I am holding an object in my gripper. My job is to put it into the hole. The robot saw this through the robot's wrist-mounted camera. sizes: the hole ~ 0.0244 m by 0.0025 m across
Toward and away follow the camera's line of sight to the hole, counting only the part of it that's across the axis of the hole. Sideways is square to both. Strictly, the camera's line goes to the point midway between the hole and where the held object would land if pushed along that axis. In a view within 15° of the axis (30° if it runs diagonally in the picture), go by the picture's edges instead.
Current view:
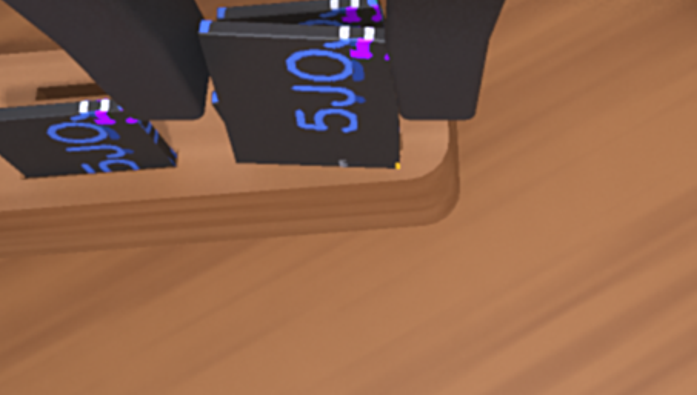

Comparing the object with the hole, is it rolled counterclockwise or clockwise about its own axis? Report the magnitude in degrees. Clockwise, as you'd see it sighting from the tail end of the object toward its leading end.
clockwise, 4 degrees

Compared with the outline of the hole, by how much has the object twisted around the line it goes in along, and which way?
Clockwise, 4°.

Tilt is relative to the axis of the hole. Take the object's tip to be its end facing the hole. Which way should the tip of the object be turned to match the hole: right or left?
Right

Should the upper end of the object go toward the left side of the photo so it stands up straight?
Yes

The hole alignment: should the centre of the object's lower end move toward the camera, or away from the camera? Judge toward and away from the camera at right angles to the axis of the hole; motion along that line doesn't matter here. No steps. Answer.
away

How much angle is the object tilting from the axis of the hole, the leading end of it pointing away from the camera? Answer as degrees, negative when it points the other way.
-1
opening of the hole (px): (107, 86)
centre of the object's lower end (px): (319, 160)
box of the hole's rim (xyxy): [33, 74, 181, 99]
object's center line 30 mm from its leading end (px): (300, 40)
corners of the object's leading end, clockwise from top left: (238, 151), (400, 157), (399, 169), (236, 164)
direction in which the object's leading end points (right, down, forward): [-0.07, 0.51, 0.86]
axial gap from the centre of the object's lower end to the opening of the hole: 9 mm
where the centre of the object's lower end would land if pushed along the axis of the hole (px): (330, 182)
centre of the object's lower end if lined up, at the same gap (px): (86, 61)
